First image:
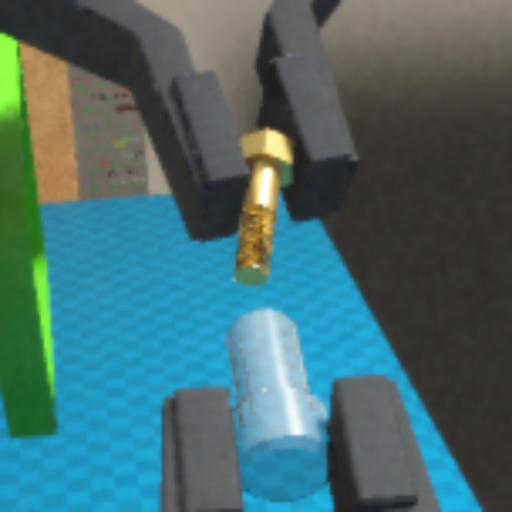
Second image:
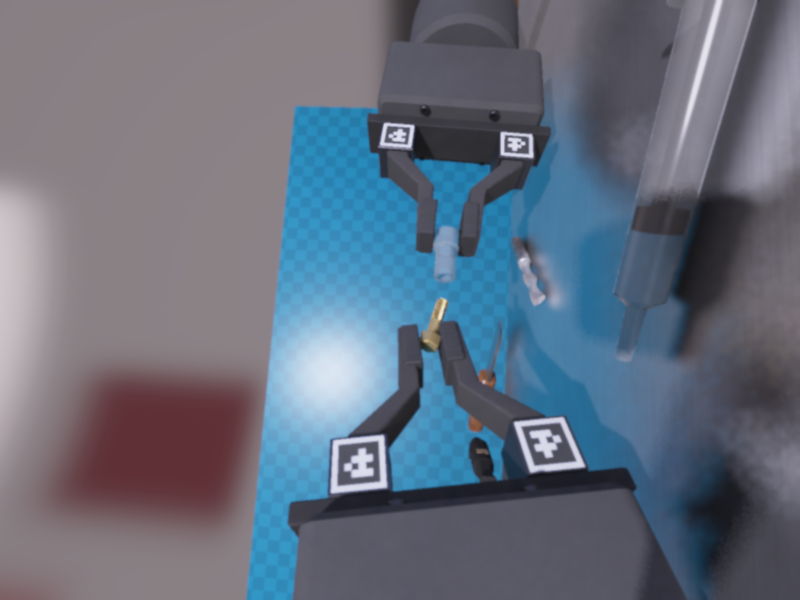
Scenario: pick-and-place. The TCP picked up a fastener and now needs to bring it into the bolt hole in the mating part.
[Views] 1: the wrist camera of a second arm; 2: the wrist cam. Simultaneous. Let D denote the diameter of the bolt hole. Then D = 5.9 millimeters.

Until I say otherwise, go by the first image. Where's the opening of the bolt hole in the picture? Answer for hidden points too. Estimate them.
(261, 334)
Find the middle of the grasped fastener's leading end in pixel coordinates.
(250, 277)
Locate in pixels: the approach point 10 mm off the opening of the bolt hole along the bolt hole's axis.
(252, 284)
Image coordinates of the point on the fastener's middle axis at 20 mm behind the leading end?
(265, 165)
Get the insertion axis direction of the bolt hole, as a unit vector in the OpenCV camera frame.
[0.09, 0.71, -0.70]
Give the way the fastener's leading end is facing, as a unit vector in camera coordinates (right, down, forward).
[-0.12, 0.85, -0.52]
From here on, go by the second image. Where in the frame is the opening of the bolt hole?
(444, 278)
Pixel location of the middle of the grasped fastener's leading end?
(442, 302)
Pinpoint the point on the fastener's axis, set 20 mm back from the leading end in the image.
(430, 339)
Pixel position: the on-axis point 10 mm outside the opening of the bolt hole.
(443, 298)
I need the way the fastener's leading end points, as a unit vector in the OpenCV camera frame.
[0.32, -0.74, 0.59]
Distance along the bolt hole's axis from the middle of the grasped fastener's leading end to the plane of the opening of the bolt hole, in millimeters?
11.6 mm
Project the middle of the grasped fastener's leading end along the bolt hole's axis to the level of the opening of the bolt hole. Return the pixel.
(444, 278)
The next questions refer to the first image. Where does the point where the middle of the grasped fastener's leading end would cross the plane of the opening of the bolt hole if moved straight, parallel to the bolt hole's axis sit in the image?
(261, 335)
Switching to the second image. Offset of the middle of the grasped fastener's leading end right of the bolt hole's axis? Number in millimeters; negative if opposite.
0.0
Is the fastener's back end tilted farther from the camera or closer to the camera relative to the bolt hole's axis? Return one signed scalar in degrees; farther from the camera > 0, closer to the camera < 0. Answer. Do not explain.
-14
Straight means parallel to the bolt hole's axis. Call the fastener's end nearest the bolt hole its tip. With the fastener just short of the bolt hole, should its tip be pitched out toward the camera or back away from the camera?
Out toward the camera
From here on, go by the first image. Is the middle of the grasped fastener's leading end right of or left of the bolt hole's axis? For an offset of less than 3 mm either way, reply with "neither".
neither
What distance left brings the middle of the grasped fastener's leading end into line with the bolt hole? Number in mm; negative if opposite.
0.0
